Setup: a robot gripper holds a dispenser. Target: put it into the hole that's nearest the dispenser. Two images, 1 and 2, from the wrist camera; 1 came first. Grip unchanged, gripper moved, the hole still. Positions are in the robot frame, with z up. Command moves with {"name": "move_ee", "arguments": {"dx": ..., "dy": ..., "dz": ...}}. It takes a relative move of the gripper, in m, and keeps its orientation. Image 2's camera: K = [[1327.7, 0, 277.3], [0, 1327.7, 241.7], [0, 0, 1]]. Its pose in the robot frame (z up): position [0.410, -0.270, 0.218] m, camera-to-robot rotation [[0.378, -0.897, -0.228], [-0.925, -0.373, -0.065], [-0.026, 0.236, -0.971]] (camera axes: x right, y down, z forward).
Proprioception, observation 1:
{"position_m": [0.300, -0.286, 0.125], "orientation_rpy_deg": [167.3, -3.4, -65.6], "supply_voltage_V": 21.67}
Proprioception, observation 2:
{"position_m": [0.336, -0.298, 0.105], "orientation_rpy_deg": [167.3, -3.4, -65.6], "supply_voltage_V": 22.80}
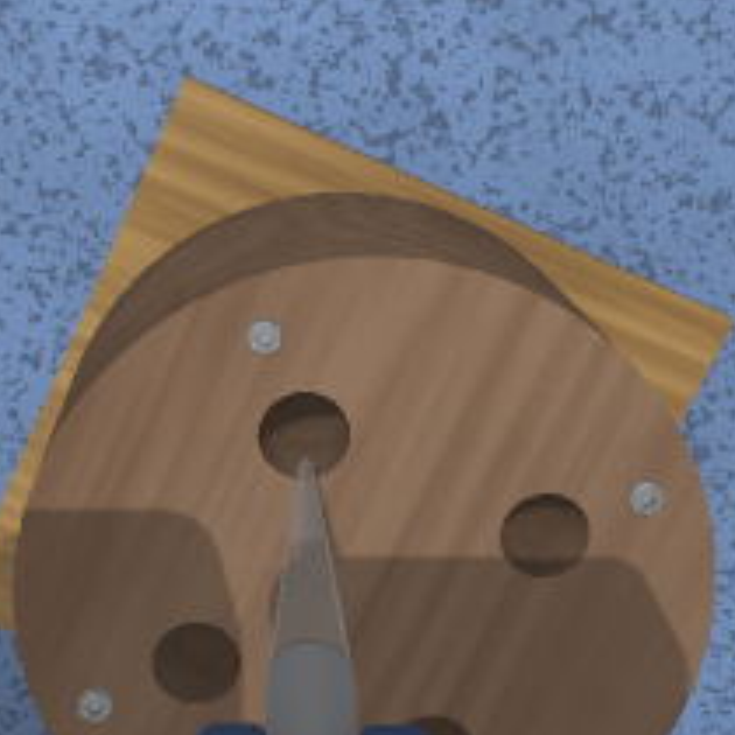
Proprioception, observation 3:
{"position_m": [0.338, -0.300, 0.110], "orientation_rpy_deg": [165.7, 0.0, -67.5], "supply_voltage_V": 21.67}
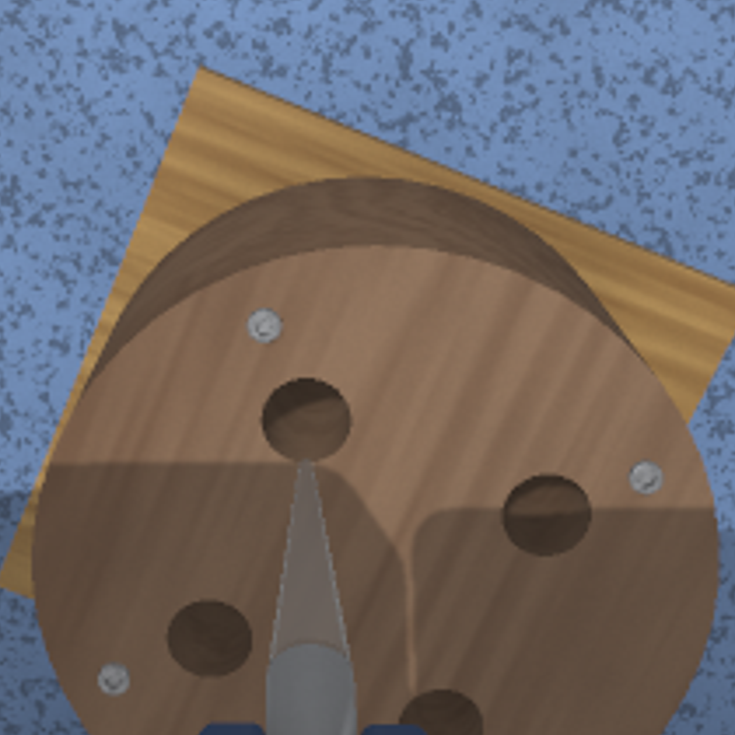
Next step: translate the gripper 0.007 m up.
{"name": "move_ee", "arguments": {"dx": 0.000, "dy": 0.000, "dz": 0.007}}
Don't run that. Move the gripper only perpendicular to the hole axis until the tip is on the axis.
{"name": "move_ee", "arguments": {"dx": 0.002, "dy": 0.001, "dz": 0.000}}
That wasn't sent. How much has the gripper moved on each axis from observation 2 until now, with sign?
[0.002, -0.002, 0.005]
